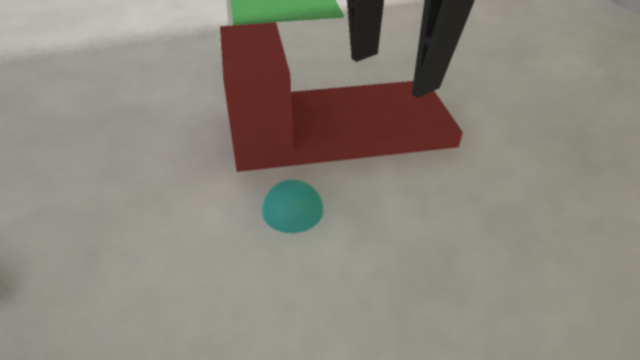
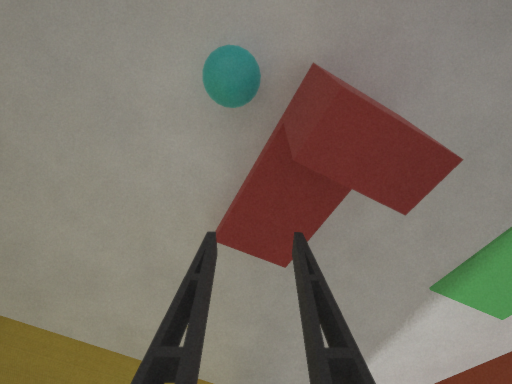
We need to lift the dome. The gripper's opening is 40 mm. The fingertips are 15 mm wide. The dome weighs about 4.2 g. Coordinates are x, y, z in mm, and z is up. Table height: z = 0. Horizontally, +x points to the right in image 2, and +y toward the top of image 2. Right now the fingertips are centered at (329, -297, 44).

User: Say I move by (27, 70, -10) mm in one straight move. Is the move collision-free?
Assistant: No

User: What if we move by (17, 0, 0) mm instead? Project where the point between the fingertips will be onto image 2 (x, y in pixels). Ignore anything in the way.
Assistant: (287, 243)
